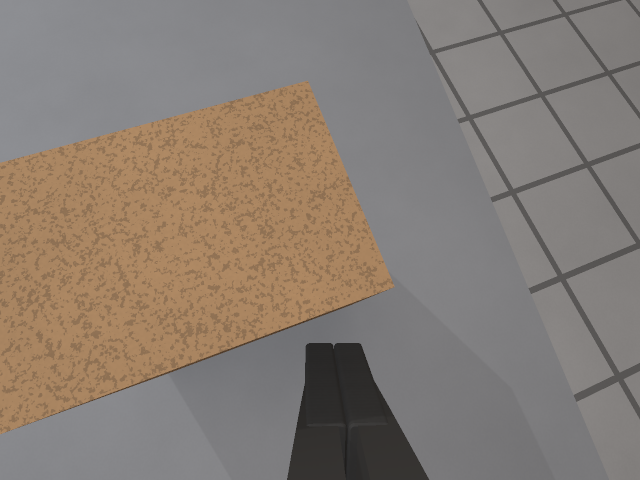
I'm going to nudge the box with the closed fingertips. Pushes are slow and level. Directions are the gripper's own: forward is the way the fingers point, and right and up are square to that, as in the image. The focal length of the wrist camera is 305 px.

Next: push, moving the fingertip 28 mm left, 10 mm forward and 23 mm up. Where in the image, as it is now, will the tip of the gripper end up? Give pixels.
(260, 298)

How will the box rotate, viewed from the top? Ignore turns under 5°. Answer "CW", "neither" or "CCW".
neither
